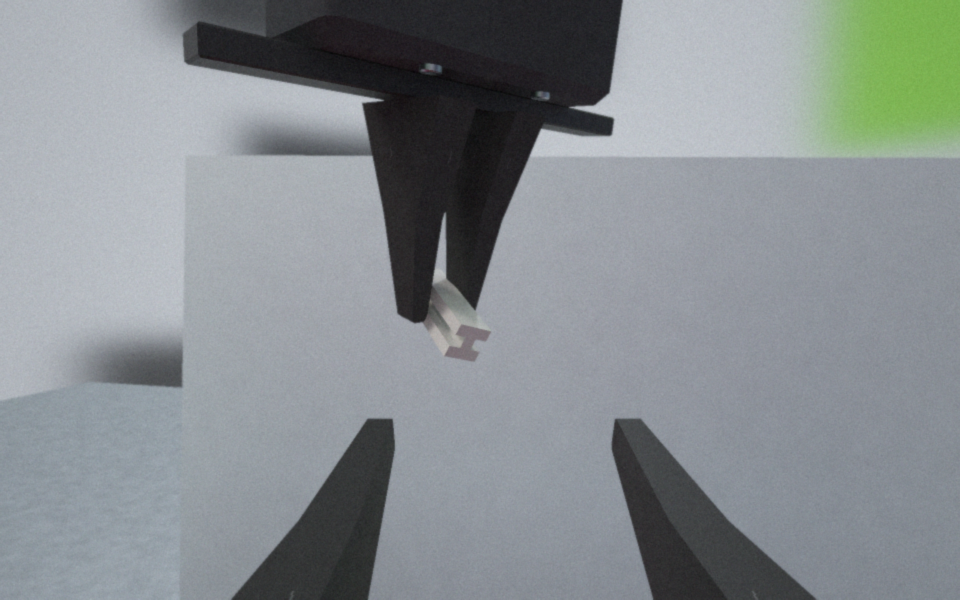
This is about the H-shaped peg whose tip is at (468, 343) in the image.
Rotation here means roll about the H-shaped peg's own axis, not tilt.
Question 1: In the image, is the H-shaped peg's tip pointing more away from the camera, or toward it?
Toward

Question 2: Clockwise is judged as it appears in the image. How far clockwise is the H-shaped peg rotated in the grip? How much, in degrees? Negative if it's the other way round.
14
